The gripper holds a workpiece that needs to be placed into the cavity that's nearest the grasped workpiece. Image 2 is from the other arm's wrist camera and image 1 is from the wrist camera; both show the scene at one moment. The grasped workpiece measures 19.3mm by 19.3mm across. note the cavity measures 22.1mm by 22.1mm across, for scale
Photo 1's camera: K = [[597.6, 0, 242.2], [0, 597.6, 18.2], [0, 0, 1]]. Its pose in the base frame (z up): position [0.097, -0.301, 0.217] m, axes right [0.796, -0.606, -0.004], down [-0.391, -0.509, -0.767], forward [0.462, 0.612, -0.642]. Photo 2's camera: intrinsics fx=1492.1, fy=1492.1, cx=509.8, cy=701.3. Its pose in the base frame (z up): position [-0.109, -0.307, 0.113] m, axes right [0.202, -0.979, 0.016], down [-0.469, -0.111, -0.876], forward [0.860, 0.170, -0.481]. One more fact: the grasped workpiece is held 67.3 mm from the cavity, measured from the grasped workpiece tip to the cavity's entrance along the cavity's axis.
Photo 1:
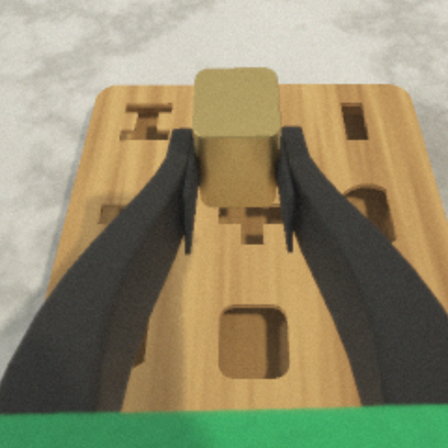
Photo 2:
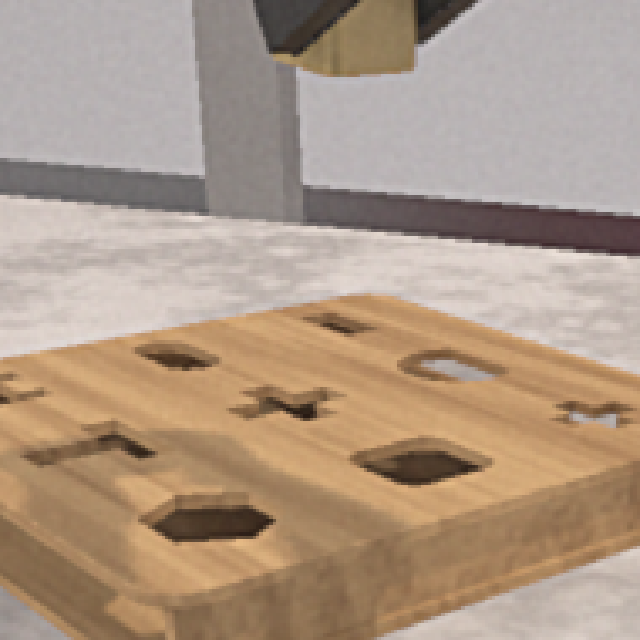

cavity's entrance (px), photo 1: (253, 339)
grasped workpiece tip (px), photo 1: (237, 173)
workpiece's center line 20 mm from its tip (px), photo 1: (237, 129)
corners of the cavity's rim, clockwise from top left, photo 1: (219, 304), (286, 304), (290, 378), (217, 378)
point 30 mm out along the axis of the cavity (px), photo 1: (254, 295)
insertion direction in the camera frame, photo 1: [0.00, 0.77, 0.64]
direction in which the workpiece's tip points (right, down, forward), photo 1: [0.00, 0.70, 0.72]
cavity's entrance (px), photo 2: (421, 460)
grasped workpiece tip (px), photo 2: (342, 64)
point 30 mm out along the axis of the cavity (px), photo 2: (419, 298)
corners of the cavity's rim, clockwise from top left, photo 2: (338, 457), (430, 433), (504, 463), (410, 490)
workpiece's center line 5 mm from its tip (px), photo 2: (343, 32)
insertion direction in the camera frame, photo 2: [-0.02, 0.88, 0.48]
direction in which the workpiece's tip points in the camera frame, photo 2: [-0.08, 0.83, 0.54]
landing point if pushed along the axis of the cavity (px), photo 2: (356, 445)
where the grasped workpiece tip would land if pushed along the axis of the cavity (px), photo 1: (239, 294)

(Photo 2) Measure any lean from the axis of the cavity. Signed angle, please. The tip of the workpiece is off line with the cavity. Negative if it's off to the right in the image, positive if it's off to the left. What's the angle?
3.4°

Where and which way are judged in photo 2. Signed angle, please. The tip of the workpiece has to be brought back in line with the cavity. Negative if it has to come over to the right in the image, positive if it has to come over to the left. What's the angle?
-3.4°

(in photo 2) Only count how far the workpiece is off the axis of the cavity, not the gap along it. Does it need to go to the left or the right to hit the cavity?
right

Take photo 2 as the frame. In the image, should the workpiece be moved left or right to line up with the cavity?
Right

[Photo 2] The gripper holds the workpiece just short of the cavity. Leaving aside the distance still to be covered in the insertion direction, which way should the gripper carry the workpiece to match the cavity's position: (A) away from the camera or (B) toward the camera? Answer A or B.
B

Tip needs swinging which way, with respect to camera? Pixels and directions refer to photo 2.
Toward the camera.

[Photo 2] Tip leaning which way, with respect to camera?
Away from the camera.

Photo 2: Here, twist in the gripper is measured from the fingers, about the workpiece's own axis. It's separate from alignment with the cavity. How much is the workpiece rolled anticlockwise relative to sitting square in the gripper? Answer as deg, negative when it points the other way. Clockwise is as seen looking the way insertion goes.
0.0

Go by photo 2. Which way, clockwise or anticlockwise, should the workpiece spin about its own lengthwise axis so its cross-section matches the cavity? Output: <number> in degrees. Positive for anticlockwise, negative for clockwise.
-1.1

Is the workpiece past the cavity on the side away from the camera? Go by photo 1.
Yes

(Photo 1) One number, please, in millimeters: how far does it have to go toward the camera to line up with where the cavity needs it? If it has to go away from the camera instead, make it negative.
+14.4 mm
